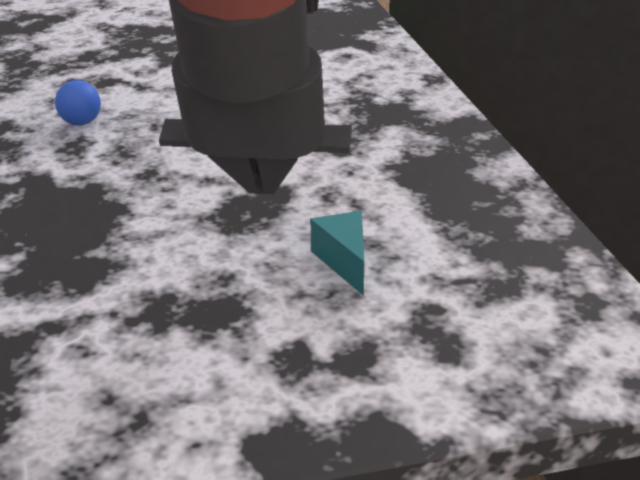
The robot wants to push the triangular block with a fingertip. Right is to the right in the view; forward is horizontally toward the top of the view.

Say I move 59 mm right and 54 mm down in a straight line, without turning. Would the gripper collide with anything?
Yes.
